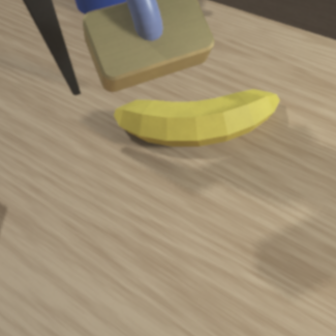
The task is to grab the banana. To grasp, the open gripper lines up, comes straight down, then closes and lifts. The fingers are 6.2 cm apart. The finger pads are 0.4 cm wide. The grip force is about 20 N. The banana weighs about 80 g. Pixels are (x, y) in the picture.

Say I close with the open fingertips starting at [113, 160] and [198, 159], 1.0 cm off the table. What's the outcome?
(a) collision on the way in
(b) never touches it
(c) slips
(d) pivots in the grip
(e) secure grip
b
